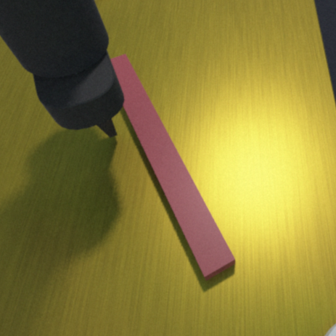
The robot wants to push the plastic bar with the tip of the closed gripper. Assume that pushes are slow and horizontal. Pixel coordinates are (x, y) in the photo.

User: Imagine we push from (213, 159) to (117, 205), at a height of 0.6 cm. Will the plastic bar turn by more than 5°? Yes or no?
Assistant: Yes
